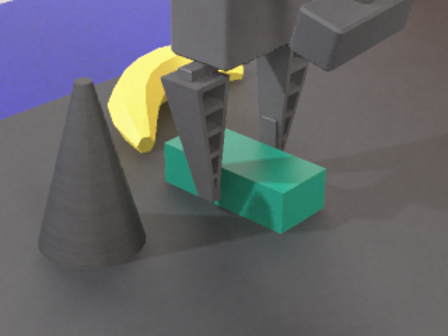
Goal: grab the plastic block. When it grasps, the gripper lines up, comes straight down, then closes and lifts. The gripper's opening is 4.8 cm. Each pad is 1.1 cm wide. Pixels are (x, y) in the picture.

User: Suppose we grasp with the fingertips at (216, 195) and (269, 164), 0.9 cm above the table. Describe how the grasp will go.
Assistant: It's held firmly, and lifts cleanly.
